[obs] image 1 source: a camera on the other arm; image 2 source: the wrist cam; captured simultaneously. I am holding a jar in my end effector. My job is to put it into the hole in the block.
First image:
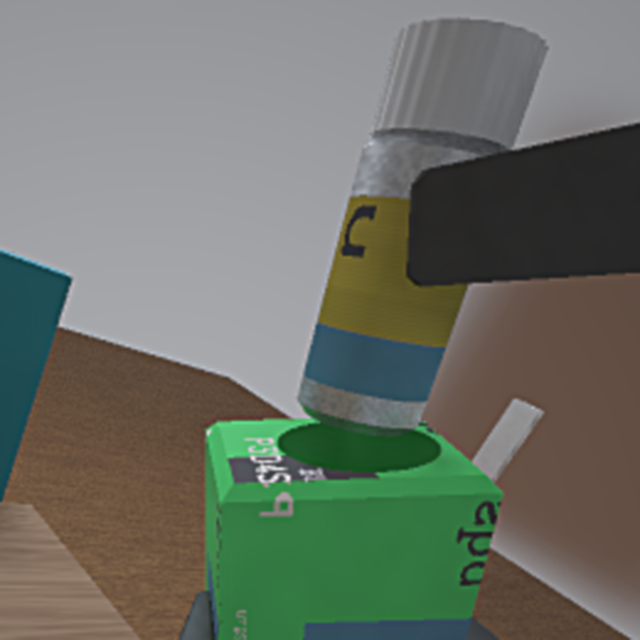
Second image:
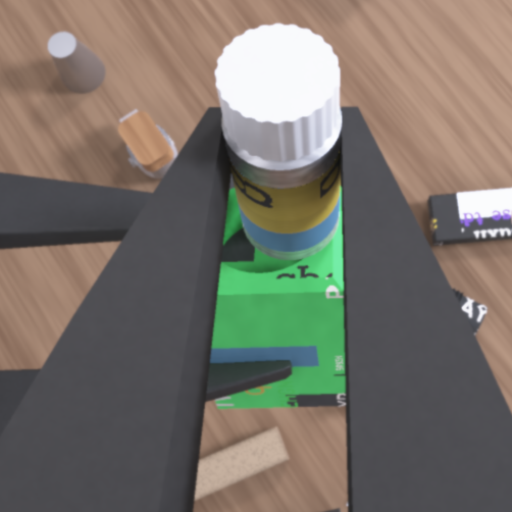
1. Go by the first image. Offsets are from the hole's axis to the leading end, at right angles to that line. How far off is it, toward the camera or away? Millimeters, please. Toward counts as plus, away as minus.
-6 mm
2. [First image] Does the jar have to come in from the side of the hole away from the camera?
Yes
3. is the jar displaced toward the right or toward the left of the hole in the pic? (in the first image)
toward the left
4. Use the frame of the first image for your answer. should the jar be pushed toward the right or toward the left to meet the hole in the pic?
toward the right
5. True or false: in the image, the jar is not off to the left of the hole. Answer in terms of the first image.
False
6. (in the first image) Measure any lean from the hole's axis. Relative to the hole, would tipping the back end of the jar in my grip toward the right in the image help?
No
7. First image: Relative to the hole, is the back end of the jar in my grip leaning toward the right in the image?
Yes
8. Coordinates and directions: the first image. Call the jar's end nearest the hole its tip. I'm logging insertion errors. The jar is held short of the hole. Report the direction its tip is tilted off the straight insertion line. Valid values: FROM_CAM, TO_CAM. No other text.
TO_CAM
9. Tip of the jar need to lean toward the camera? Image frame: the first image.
No
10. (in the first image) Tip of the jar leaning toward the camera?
Yes
